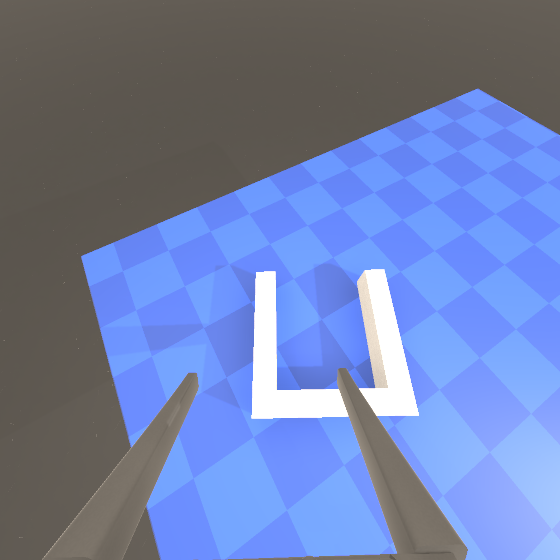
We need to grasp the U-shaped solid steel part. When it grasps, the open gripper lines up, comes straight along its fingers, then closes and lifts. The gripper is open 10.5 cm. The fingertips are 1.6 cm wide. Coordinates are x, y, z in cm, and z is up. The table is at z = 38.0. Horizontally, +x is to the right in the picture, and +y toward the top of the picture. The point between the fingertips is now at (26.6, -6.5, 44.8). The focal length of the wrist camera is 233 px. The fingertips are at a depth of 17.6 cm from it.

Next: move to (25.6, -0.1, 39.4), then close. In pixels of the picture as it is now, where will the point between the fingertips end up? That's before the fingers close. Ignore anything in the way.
(262, 315)

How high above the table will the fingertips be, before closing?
1.4 cm

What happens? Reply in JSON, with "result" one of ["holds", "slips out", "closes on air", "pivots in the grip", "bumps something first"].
{"result": "pivots in the grip"}
